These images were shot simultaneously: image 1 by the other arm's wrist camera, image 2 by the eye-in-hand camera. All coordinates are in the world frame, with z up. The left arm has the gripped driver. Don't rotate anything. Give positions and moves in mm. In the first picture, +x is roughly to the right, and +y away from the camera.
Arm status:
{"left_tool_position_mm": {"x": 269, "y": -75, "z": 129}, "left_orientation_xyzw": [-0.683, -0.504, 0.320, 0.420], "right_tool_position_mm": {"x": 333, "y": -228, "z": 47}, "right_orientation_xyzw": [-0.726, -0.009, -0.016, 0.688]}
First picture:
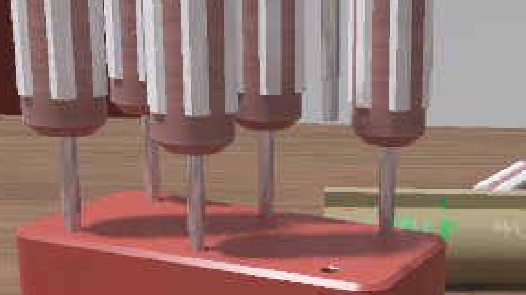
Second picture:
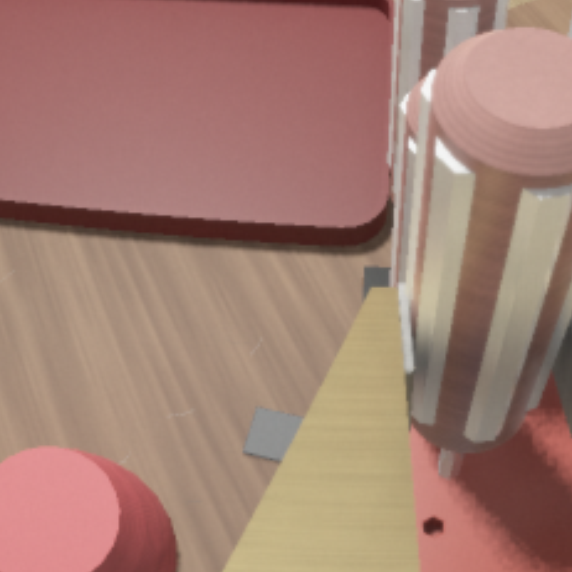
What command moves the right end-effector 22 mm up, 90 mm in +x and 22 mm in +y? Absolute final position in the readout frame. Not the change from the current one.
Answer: {"x": 423, "y": -206, "z": 69}
